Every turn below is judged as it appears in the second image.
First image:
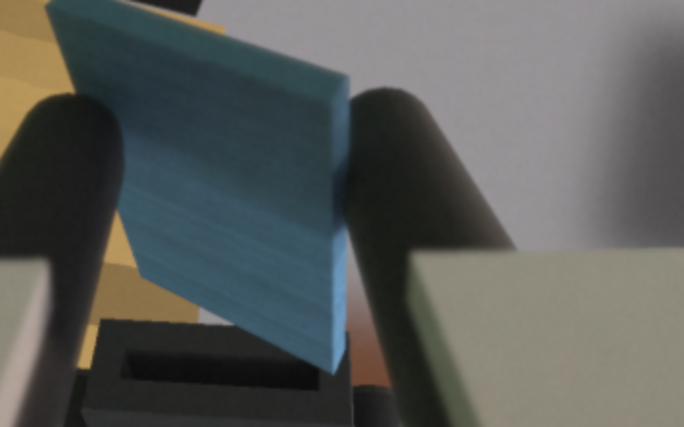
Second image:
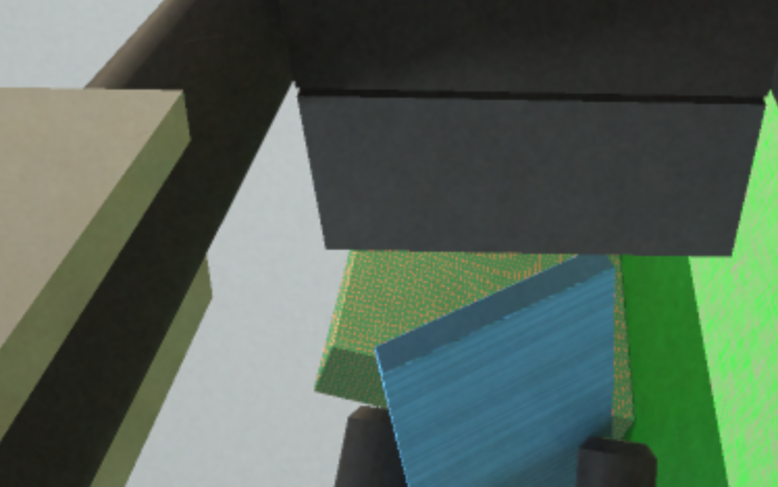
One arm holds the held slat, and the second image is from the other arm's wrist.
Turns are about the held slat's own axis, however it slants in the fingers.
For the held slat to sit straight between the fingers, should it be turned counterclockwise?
No
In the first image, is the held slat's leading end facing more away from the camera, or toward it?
Away
